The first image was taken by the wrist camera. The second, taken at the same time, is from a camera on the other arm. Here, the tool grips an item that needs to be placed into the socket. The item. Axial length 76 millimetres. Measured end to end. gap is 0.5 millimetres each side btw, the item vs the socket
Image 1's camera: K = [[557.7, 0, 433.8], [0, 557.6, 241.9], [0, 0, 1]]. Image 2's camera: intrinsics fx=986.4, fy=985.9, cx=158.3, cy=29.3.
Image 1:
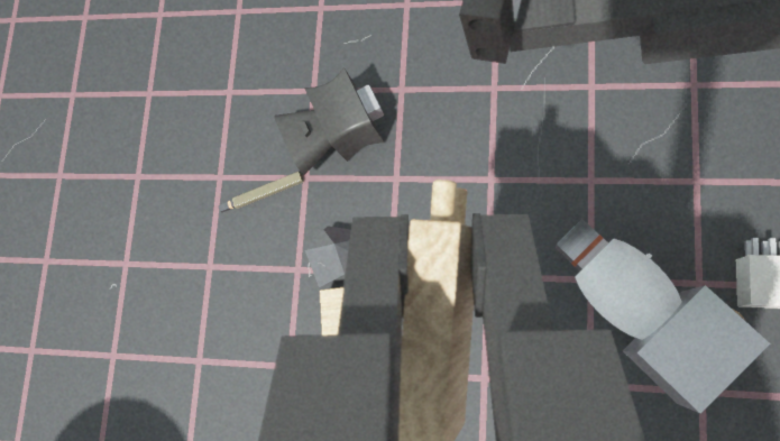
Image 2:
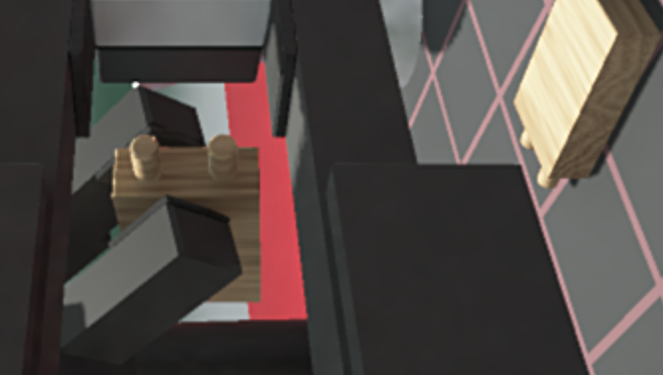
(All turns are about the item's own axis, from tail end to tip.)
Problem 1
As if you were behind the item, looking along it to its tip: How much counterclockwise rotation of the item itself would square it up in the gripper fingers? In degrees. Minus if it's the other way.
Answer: -13.8
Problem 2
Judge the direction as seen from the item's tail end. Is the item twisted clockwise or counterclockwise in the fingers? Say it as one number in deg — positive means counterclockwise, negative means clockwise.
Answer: 13.8
